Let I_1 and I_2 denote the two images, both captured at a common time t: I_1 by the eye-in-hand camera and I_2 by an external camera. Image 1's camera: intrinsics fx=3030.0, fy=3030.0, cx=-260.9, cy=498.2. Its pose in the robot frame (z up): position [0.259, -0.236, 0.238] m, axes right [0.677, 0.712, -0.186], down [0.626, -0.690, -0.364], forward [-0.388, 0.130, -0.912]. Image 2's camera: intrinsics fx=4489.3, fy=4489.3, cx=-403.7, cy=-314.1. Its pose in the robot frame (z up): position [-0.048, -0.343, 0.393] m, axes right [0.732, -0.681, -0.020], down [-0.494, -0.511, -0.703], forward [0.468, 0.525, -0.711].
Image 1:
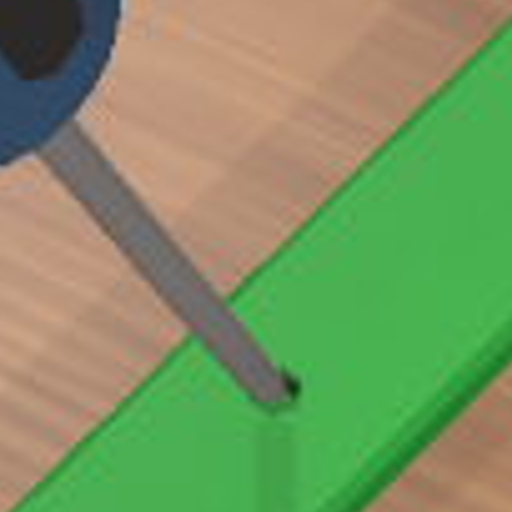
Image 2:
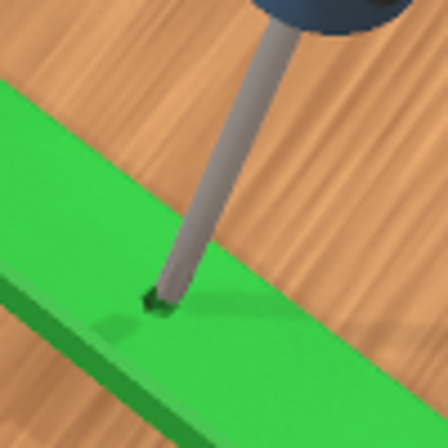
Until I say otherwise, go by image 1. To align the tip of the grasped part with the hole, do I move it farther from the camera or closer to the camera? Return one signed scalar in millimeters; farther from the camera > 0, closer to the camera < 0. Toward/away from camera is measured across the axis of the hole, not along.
0.8

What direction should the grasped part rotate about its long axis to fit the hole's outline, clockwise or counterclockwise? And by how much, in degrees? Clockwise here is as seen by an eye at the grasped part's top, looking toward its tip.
Can't tell exactly from this view: somewhere between 10° clockwise and 22° counterclockwise. I'd look again from closer, or from another side.

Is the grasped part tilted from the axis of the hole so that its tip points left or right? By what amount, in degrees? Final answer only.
right, 12°

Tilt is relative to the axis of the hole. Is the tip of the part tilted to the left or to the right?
The tip is tilted to the right.

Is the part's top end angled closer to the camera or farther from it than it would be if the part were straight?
It's angled closer to the camera.

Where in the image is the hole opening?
(275, 390)

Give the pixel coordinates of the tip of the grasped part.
(265, 386)

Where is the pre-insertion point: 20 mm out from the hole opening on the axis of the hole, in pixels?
(268, 286)

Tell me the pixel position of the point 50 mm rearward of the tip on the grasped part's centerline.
(88, 175)

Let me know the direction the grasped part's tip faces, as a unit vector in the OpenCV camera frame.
[0.39, 0.25, 0.89]

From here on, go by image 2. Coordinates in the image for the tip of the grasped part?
(170, 290)

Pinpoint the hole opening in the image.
(160, 300)

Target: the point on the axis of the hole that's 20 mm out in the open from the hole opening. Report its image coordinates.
(173, 183)

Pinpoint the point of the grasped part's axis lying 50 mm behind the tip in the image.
(265, 73)

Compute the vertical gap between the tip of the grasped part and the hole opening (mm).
2.8 mm

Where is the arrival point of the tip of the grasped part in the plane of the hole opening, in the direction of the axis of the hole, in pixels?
(168, 306)

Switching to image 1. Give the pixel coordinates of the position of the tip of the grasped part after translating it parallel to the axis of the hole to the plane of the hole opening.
(266, 400)
